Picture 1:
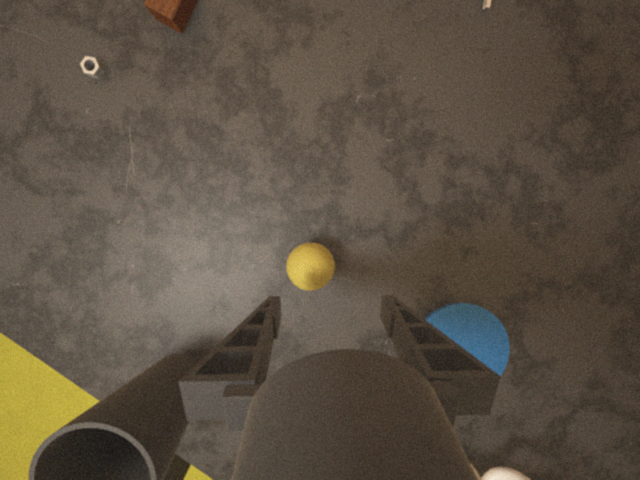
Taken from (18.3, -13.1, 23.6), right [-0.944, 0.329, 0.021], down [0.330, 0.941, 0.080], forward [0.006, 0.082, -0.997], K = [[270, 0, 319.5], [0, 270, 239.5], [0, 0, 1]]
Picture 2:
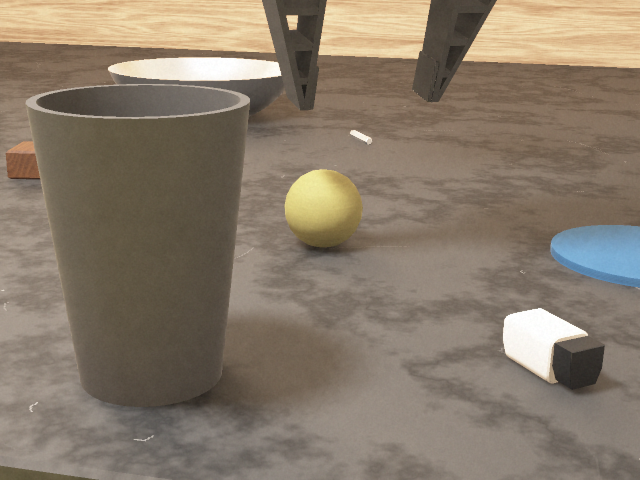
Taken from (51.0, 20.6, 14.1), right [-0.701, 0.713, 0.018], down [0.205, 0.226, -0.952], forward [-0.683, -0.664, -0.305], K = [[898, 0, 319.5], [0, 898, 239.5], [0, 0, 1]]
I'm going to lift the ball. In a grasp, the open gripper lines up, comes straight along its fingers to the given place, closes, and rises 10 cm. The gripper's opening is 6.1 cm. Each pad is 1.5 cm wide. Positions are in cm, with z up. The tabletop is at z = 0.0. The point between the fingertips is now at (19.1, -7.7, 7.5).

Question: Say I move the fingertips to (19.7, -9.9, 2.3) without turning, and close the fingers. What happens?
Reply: It's held firmly, and lifts cleanly.

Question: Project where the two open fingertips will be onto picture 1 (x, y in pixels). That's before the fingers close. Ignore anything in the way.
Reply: (272, 261) and (349, 261)
